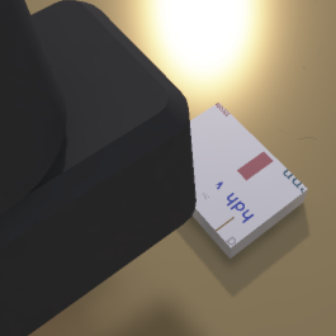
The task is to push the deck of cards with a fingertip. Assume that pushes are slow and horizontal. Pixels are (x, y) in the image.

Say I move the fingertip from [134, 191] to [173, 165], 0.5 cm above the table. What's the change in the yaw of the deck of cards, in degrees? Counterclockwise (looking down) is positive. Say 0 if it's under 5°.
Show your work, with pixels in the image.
In the image, it goes mostly right.
The center of mass is at [224, 176].
The push's line passes above the center of mass.
Pushing right, above the center of mass, turns it clockwise.
Answer: -18
